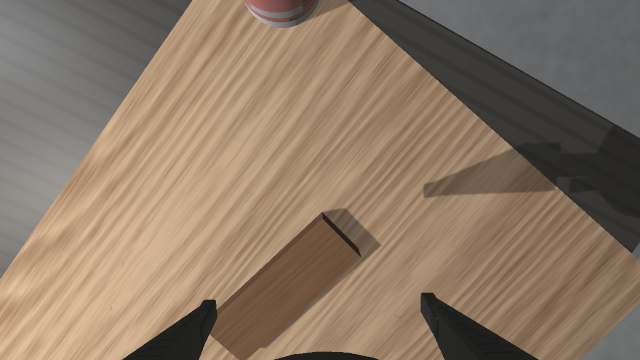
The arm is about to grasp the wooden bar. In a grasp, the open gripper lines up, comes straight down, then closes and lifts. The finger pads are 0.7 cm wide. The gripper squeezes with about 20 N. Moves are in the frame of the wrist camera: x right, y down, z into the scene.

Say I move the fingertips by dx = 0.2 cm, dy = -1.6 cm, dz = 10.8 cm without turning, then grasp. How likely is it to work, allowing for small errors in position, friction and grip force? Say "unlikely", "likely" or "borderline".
unlikely
